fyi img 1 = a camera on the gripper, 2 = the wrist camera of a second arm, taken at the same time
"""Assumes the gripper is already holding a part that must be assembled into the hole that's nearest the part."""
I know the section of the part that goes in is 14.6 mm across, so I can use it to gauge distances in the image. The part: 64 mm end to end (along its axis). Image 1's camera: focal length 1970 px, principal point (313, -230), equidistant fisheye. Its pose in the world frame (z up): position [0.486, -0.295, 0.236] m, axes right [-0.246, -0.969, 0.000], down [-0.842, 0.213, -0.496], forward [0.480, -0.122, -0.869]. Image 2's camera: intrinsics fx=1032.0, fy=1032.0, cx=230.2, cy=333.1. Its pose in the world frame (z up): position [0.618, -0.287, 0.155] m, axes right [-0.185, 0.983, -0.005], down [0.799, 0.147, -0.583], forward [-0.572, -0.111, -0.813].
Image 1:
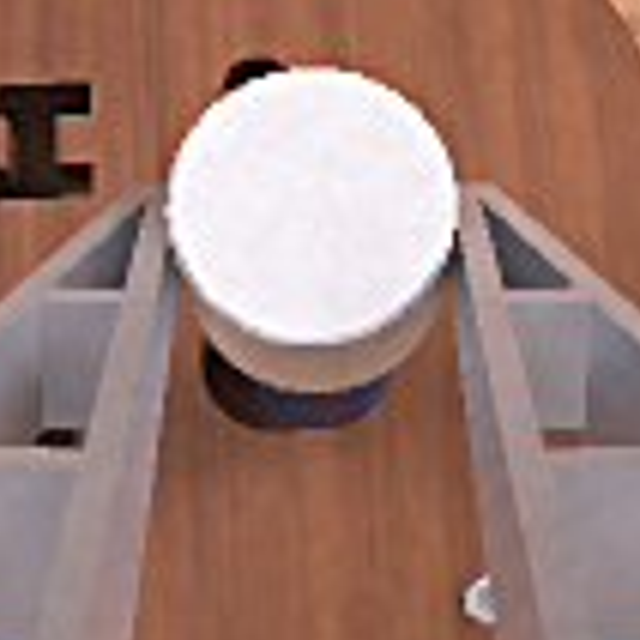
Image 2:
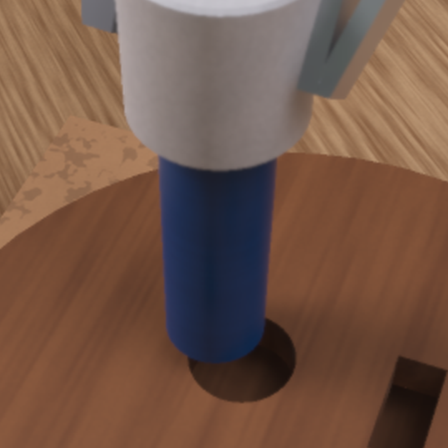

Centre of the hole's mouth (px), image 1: (275, 359)
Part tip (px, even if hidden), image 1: (322, 364)
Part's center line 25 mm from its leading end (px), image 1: (319, 313)
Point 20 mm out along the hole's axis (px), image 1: (272, 314)
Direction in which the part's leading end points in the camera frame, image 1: [0.02, 0.47, 0.88]
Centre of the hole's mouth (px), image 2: (242, 356)
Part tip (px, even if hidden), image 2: (215, 328)
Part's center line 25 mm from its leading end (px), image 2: (216, 212)
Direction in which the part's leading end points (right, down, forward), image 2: [-0.02, 0.60, 0.80]
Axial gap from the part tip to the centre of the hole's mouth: 2.9 mm
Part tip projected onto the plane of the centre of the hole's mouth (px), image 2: (215, 339)
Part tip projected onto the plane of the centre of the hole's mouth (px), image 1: (322, 370)
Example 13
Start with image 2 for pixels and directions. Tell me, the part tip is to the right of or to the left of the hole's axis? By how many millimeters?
Left, 4.0 mm
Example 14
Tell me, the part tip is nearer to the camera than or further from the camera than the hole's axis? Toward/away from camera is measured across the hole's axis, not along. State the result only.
Further
